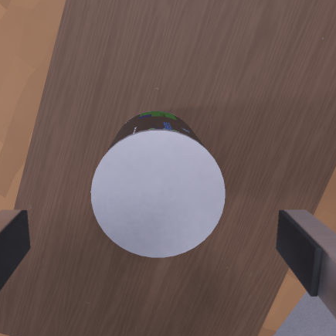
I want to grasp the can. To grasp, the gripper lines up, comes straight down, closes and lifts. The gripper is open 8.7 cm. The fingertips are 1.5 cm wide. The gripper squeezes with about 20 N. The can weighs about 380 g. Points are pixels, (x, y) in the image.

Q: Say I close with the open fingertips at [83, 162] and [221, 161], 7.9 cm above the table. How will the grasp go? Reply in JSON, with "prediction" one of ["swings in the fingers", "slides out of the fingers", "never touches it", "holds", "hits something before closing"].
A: {"prediction": "holds"}
